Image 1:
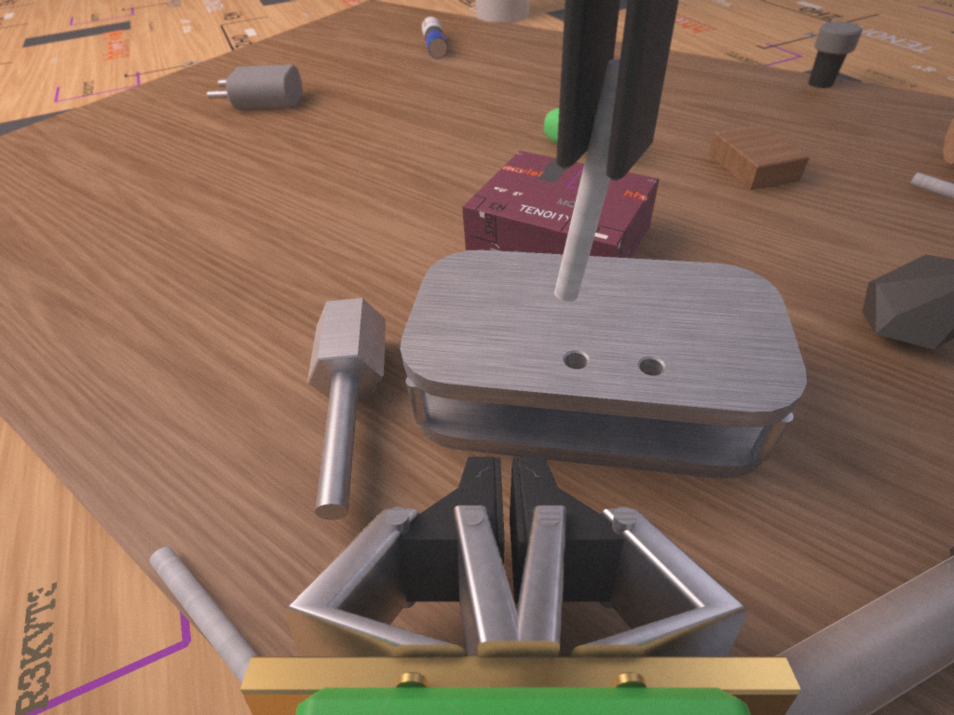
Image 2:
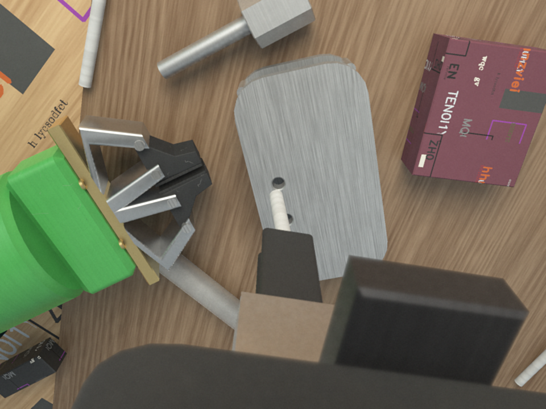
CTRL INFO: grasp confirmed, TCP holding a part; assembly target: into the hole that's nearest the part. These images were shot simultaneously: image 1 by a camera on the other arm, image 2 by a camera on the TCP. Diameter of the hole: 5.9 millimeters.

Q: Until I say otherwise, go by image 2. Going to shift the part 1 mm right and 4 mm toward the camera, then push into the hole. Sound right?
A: No. That move goes the wrong way. Tilt the part's tail end 6 degrees left and 7 degrees toward the camera, pivoting on its tip. Shift the part 1 mm right and 4 mm away from the camera. Then guide it straight in.
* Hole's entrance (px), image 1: (576, 359)
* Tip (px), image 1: (566, 294)
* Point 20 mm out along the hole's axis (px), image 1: (582, 302)
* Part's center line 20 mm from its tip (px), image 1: (585, 219)
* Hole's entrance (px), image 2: (278, 183)
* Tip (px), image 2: (276, 195)
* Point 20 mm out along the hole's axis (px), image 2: (278, 201)
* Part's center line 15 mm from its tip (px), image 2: (279, 215)
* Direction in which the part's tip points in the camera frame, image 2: [-0.09, -0.53, 0.85]
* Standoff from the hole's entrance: 22 mm
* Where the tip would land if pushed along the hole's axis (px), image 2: (275, 176)
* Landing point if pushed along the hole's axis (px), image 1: (560, 359)
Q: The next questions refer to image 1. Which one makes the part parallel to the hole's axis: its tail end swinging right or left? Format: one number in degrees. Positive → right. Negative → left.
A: -8
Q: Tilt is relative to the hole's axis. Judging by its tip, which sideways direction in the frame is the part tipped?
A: Left
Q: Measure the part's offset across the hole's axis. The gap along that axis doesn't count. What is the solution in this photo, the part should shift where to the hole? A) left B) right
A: B
